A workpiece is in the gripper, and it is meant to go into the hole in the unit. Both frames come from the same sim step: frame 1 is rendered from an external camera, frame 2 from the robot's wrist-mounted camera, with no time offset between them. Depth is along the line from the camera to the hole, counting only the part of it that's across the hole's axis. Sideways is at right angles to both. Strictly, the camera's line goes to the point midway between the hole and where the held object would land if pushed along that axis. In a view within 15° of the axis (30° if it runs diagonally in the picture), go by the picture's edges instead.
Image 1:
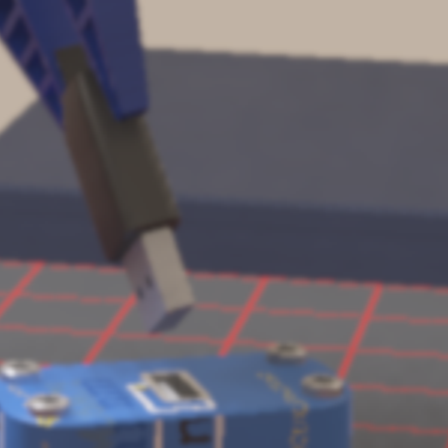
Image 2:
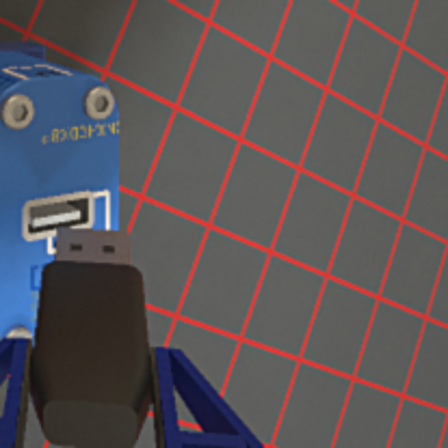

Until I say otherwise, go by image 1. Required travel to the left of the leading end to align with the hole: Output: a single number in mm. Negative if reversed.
-0.7

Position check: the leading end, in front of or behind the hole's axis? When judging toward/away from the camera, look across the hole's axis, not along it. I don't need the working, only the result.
In front

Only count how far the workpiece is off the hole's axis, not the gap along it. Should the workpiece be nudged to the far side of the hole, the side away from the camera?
Yes

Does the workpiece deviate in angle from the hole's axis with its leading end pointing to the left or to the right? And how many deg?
Right, 21°

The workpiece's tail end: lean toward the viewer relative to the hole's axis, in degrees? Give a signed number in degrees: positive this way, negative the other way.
-28
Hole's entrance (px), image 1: x=175, y=386
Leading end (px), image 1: x=171, y=320
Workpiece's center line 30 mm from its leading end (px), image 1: x=104, y=129
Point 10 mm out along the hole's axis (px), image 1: x=176, y=318
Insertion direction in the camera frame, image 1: [-0.03, 1.00, 0.09]
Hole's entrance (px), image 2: x=59, y=215
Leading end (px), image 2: x=92, y=239
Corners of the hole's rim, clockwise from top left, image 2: x=28, y=207, x=88, y=197, x=88, y=223, x=28, y=234
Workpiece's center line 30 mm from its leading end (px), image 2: x=90, y=376
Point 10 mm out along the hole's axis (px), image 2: x=88, y=235
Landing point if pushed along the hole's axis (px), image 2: x=63, y=220
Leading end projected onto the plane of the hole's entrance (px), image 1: x=170, y=388
